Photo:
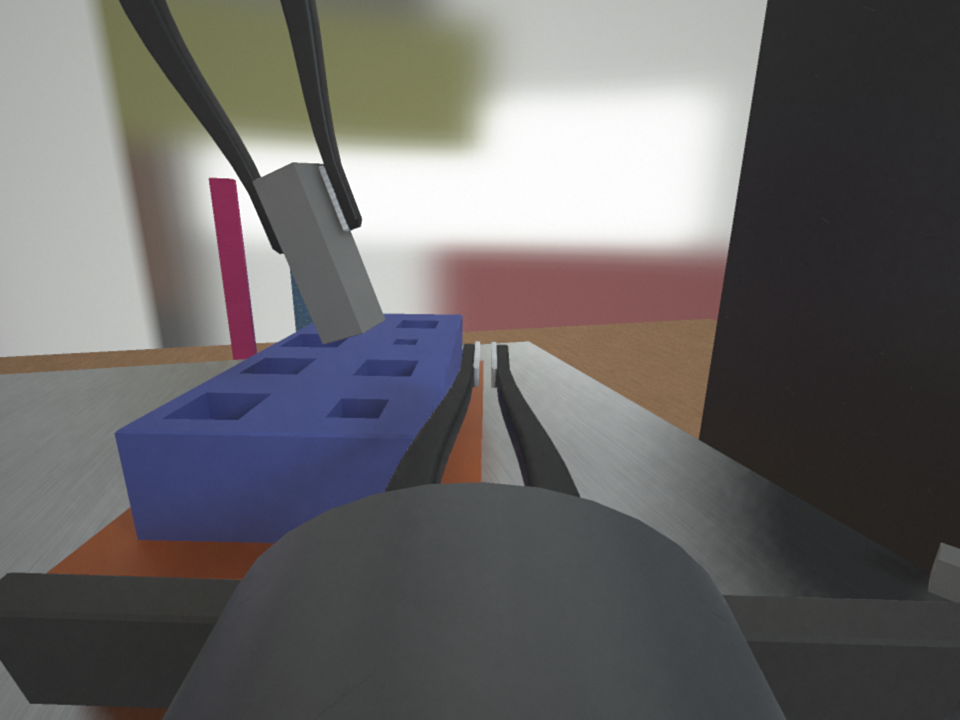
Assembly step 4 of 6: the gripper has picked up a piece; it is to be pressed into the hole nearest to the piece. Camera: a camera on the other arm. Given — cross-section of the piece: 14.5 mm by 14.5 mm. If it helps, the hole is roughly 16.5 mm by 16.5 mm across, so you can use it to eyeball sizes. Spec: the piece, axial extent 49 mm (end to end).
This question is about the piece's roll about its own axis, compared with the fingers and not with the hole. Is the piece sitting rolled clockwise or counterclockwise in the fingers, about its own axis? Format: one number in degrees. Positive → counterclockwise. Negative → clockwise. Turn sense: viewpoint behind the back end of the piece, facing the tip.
-16.0
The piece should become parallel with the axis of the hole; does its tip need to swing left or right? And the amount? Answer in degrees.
18.3 deg left
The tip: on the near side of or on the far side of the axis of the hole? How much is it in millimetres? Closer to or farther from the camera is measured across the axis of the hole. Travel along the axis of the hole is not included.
1.0 mm to the near side
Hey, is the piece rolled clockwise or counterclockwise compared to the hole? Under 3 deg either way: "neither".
Clockwise
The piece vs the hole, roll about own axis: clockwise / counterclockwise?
Clockwise
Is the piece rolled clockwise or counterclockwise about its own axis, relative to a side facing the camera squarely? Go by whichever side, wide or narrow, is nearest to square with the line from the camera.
Clockwise
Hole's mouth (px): [359, 407]
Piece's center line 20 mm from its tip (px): [329, 269]
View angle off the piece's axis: 83.1 deg
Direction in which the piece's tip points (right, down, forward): [0.31, 0.91, 0.26]
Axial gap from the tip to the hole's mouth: 25.4 mm
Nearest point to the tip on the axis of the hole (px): [354, 331]
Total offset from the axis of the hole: 1.0 mm
